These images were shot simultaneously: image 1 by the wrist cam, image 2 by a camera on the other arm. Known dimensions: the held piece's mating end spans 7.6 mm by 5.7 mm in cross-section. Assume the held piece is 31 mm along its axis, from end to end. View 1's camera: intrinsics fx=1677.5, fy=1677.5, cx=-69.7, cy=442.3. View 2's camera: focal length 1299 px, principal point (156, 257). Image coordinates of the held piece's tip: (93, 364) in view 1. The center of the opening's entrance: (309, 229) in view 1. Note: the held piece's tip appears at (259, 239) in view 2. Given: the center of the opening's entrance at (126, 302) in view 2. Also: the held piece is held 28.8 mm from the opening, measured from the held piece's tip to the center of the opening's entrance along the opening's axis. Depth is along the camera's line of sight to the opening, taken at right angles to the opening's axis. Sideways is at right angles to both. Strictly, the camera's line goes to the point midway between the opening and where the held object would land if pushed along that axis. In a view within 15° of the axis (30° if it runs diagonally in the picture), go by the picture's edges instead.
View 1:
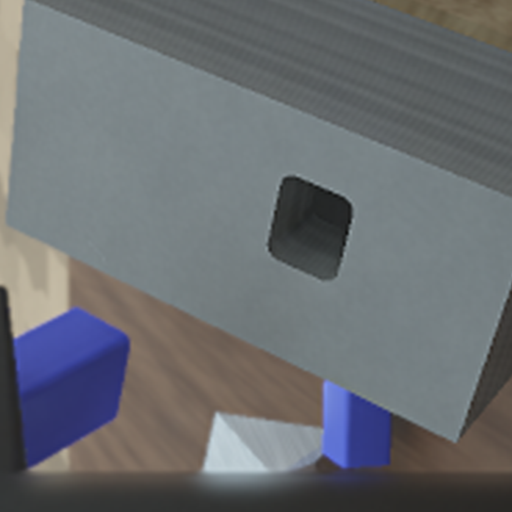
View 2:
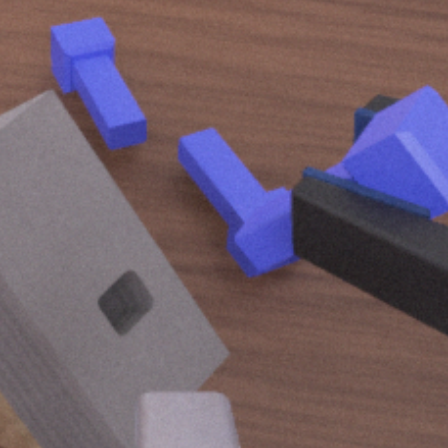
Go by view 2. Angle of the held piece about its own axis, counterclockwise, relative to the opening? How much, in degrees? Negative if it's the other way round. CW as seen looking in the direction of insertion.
3
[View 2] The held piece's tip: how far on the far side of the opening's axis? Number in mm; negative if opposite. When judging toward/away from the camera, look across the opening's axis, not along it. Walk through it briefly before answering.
View 2: tip at (259, 239), opening at (126, 302)
View 1: tip at (93, 364), opening at (309, 229)
Let g be the gap along the axis, d the offset away from view 2's camera, and s the offset downward in view 2
s ≈ -3.5 mm
In view 2 it looks 18.3 mm out along the axis: 0.6 g + 0.8 d + 0.01 s = 18.3
In view 1 it looks 17.7 mm out along the axis: 0.64 g - 0.76 d - 0.05 s = 17.7
Solving: g = 28.9 mm, d = 1.3 mm
So: 1.3
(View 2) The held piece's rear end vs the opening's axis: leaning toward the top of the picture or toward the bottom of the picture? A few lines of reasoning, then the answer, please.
Tip at (259, 239)
30 mm back along its center line: (442, 144)
If it were straight, that would be at (442, 187)
The difference has a component of 41.5 px toward the top of the picture
At about 9.18 px/mm, that's 41.5 / 9.18 = 4.5 mm
Its rear end leans asin(4.5 / 30) = 9° that way, so its tip points toward the bottom of the picture
So: Up
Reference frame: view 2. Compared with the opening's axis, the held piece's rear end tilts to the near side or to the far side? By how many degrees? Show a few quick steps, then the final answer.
Tip at (259, 239)
30 mm back along its center line: (442, 144)
If it were straight, that would be at (442, 187)
The difference has a component of 14.3 px to the far side
At about 5.8 px/mm, that's 14.3 / 5.8 = 2.5 mm
Its rear end leans asin(2.5 / 30) = 5° that way, so its tip points to the near side
So: 5 deg to the far side
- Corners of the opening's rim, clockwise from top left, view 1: (283, 170), (356, 202), (334, 286), (265, 254)
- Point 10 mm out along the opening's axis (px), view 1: (248, 285)
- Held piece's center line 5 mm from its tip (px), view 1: (49, 388)
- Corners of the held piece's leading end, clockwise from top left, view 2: (258, 205), (285, 239), (260, 273), (232, 238)
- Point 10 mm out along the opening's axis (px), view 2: (169, 291)
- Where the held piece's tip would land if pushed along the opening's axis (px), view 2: (126, 276)
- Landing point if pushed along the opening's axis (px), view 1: (286, 191)
